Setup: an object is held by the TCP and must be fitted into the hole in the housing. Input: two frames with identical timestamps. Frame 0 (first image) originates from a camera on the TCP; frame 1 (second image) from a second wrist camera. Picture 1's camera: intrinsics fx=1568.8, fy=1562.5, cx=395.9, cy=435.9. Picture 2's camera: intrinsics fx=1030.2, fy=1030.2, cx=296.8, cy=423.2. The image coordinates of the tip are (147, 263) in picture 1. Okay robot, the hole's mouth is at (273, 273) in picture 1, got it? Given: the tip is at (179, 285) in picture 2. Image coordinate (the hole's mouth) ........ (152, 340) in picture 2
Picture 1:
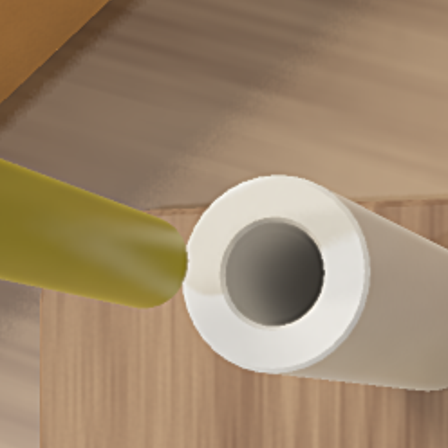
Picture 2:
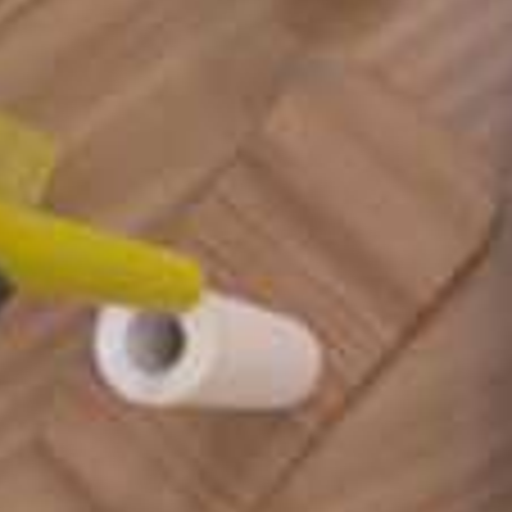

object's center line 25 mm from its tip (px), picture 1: (15, 224)
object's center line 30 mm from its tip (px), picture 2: (58, 259)
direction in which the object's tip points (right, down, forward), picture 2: [0.30, -0.04, 0.95]
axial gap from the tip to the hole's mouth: 0.006 m
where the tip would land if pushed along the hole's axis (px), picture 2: (197, 291)
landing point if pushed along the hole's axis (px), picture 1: (176, 270)
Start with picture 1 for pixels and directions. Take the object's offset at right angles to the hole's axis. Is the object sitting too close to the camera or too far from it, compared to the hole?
Too far
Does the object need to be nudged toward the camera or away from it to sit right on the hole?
Toward it
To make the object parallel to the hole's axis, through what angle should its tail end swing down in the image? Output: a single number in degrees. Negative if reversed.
1
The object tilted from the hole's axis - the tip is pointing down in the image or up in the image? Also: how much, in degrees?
down, 1 degree
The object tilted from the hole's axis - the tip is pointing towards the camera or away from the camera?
away
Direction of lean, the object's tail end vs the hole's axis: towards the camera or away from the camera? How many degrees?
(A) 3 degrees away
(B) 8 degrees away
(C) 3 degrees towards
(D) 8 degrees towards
C
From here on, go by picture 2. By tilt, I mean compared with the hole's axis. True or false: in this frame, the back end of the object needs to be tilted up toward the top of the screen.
True
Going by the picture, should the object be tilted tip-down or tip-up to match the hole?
tip-down
